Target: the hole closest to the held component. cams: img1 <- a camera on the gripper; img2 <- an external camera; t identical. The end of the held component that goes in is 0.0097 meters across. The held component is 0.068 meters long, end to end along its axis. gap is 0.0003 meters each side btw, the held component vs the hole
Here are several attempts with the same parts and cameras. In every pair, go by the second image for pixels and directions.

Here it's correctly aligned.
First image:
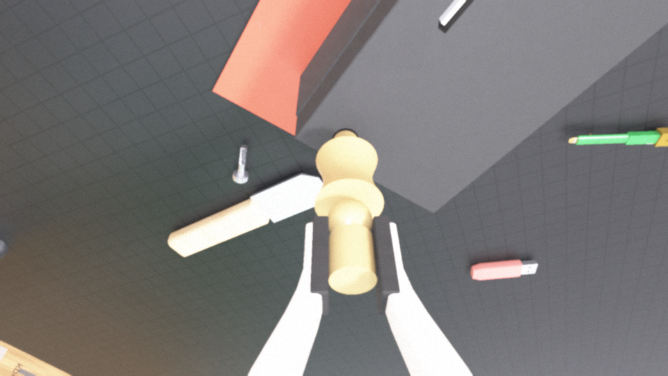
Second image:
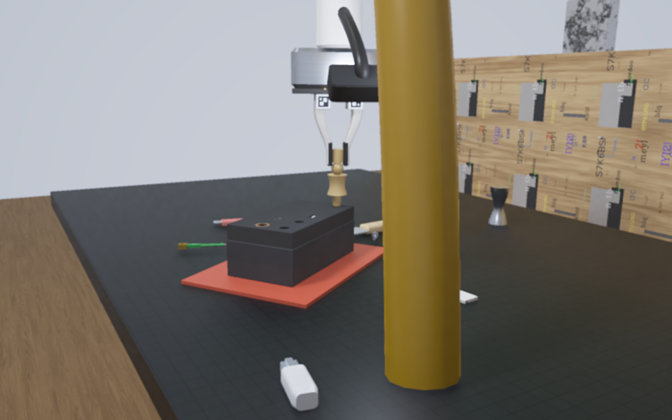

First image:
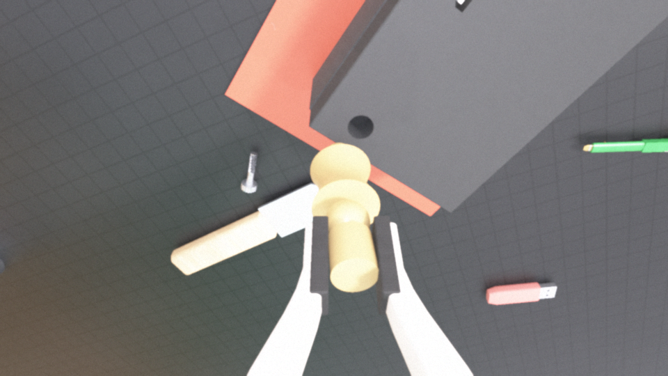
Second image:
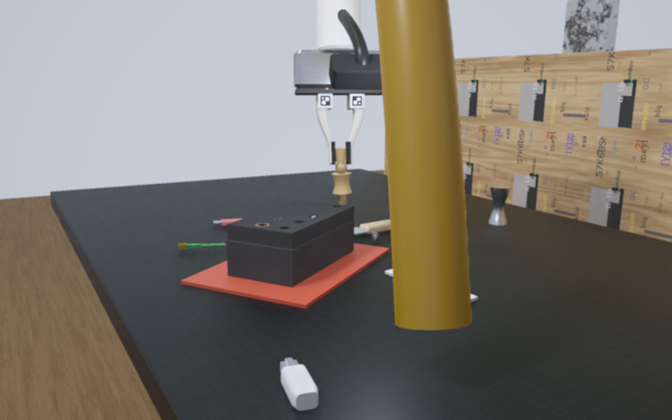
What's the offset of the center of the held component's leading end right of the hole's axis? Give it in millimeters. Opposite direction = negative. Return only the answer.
+7.2

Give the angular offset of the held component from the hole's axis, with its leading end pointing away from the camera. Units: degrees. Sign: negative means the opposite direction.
0

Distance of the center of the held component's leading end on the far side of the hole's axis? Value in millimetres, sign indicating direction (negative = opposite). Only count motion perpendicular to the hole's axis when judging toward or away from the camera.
+12.4
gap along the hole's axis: 0.4 mm

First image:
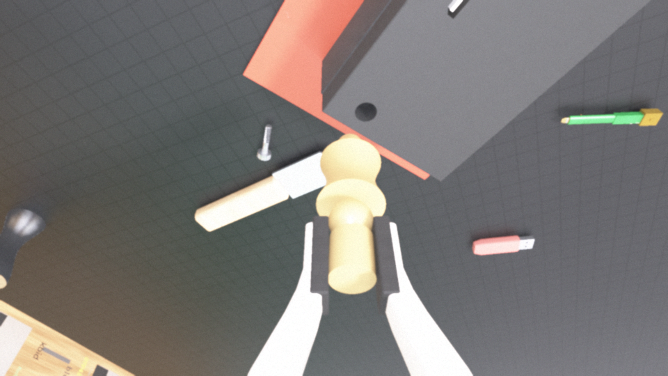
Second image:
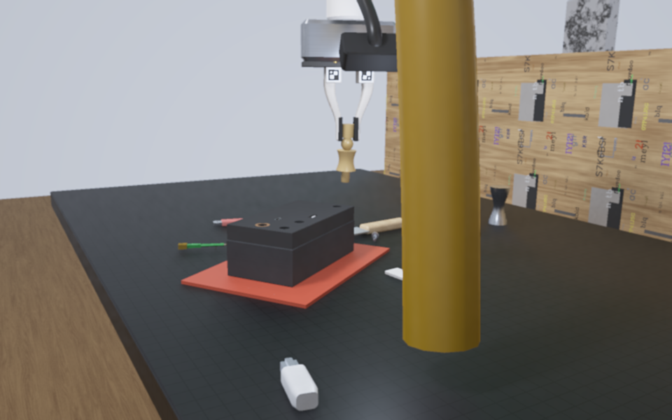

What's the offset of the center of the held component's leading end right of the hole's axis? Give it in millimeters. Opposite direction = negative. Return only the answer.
+9.4

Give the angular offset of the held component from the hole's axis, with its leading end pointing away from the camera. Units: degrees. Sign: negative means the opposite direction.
+2

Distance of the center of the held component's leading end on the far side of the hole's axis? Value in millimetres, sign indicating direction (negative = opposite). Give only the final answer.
-2.5
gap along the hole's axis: 30.2 mm

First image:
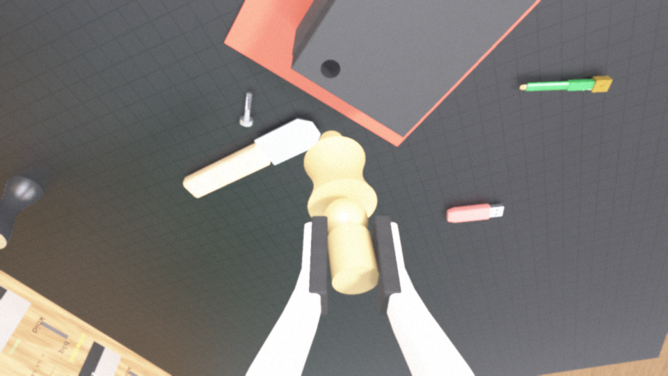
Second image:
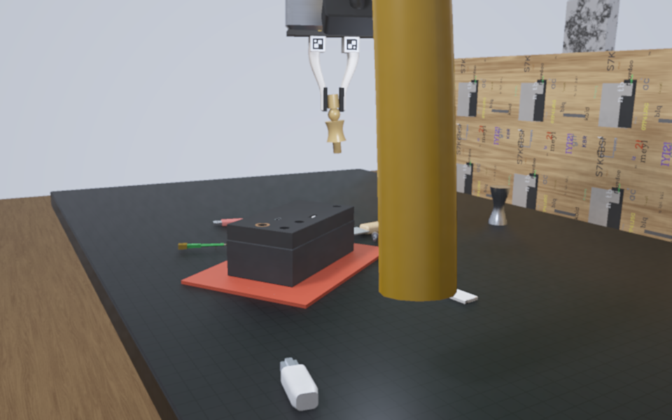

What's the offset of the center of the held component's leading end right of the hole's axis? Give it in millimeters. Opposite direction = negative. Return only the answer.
0.0

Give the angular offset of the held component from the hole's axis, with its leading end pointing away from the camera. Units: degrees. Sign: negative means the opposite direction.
+1

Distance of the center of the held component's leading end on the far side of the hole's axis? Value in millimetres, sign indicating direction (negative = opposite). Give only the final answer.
+0.1
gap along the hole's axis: 63.7 mm

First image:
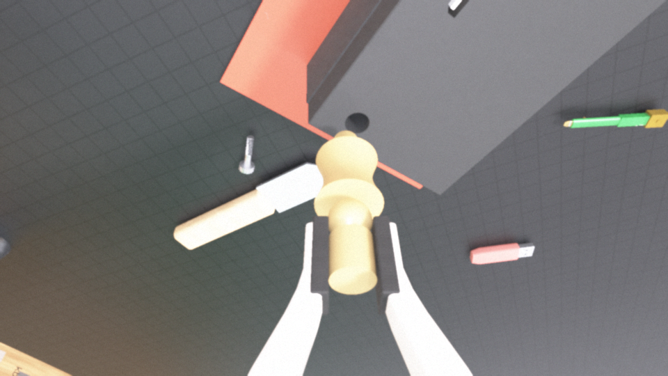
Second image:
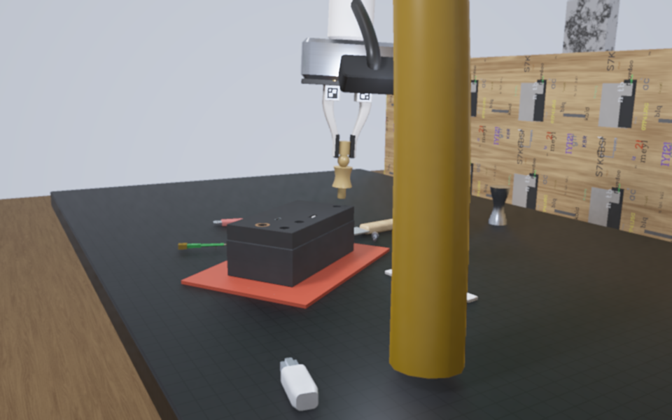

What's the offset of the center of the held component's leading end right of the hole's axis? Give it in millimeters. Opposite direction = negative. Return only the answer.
+5.3

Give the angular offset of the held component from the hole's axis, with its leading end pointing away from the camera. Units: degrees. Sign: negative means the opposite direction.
0

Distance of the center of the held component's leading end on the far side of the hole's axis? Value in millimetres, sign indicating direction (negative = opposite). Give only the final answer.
+2.3
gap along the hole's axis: 9.7 mm

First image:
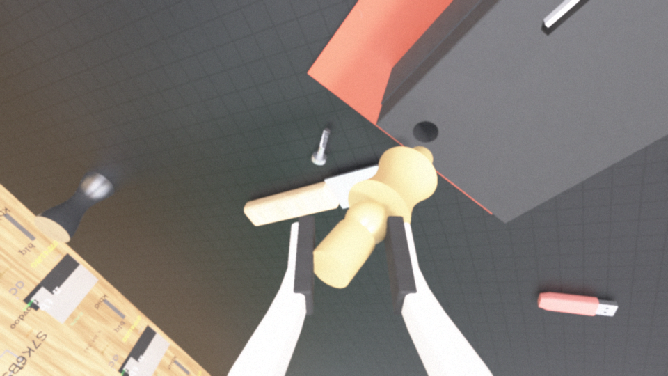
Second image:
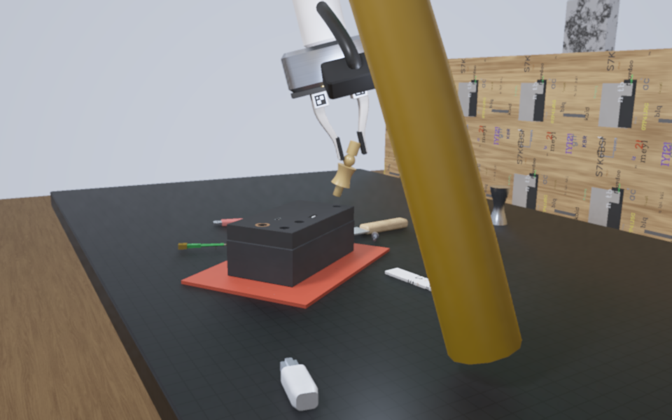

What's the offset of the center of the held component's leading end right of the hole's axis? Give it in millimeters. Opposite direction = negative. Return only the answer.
-0.5

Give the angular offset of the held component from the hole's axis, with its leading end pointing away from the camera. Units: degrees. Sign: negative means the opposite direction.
0

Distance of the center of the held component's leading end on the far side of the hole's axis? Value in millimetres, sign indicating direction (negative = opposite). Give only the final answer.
+3.5
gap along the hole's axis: 12.3 mm
